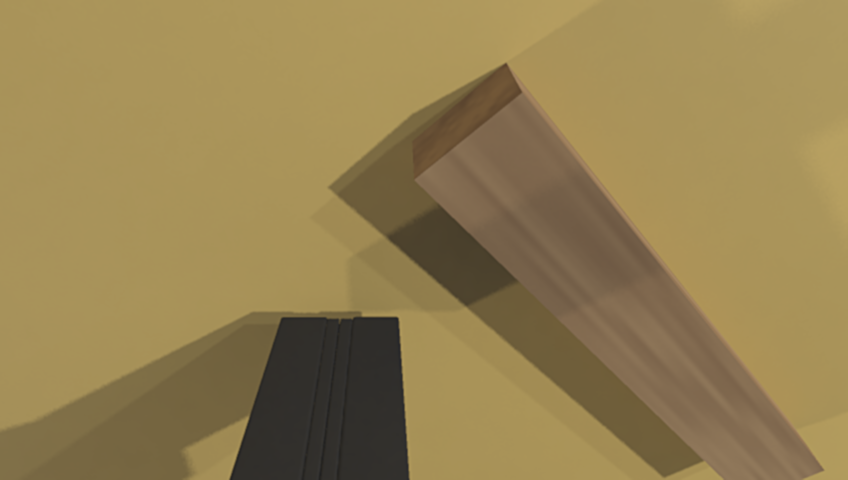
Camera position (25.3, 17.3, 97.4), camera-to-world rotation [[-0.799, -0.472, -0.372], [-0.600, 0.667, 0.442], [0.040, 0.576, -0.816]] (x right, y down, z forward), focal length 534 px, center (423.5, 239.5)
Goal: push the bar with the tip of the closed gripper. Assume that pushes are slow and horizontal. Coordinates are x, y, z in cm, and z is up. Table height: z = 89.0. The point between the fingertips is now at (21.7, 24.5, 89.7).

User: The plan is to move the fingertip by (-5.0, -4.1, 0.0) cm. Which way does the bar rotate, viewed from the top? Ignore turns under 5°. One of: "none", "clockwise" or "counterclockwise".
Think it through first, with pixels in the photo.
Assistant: The push goes from (342, 342) to (657, 323).
In the photo, it goes mostly right.
The center of mass is at (655, 335).
The push's line passes above the center of mass.
Pushing right, above the center of mass, turns it clockwise.
Answer: clockwise
